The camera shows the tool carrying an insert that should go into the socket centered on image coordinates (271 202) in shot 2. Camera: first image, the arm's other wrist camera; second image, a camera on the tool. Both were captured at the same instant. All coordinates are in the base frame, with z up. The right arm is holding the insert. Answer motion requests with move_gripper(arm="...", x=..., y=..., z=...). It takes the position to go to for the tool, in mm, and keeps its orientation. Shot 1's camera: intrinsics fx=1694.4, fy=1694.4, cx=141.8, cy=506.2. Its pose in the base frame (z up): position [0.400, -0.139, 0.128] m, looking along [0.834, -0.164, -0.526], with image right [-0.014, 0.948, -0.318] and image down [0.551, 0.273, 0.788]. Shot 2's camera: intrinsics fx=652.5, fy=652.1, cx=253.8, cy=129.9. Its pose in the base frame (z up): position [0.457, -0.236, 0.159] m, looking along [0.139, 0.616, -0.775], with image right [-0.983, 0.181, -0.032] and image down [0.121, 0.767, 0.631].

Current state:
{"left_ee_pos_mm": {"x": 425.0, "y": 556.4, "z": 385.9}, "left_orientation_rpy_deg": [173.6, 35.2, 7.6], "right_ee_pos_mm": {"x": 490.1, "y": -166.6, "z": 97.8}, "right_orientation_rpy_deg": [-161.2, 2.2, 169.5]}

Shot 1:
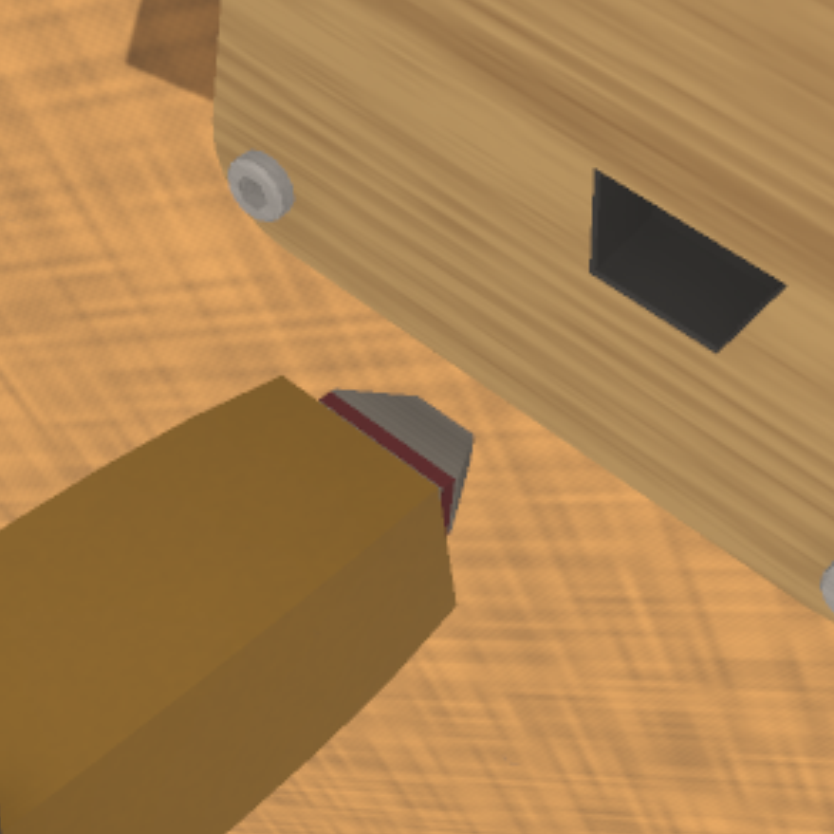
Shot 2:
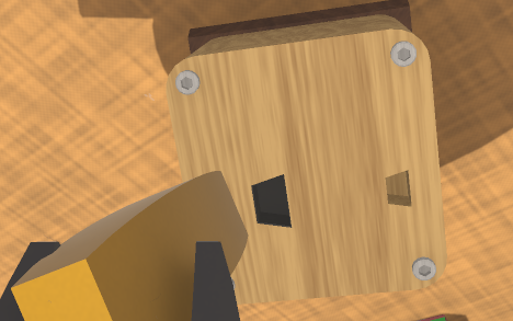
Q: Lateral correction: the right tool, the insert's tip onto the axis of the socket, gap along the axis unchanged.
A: move_gripper(arm="right", x=480.8, y=-161.7, z=100.0)

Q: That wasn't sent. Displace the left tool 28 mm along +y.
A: move_gripper(arm="left", x=425.0, y=584.4, z=385.9)

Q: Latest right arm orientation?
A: [-161.2, 2.2, 169.5]
